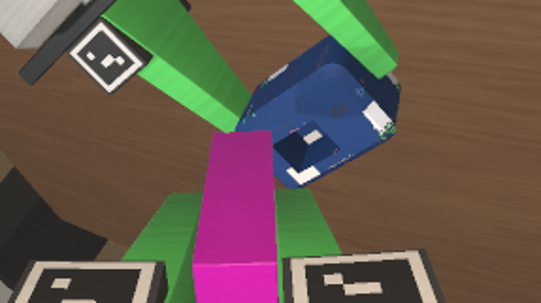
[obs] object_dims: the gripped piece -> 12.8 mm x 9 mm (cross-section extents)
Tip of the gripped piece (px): [243, 149]
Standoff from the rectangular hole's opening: 19.0 mm
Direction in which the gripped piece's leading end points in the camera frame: [0.04, -0.32, 0.95]
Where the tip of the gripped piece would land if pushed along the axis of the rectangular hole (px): [265, 104]
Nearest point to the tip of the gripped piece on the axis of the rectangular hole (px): [288, 195]
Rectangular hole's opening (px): [305, 147]
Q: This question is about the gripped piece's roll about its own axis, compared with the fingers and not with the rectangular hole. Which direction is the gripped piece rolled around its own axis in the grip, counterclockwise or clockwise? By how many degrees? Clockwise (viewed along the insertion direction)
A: 0°
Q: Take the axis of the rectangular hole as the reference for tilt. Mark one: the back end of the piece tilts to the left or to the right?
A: right
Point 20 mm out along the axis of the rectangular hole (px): [287, 198]
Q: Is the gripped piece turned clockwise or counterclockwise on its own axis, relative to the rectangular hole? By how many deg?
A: Clockwise, 39°
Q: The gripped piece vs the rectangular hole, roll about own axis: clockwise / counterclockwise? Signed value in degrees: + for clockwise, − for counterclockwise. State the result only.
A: 39
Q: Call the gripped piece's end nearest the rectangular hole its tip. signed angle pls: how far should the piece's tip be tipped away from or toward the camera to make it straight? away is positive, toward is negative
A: -17°
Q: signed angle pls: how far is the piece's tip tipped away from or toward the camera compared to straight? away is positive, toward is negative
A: +17°
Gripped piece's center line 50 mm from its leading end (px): [236, 284]
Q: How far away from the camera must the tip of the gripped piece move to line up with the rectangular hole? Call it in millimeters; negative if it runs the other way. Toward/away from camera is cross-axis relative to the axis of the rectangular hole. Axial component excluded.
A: 7.7
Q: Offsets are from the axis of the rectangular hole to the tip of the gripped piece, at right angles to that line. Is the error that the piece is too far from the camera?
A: No
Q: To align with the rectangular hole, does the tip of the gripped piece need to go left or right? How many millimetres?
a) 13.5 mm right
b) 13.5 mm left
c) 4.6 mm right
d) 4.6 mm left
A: a
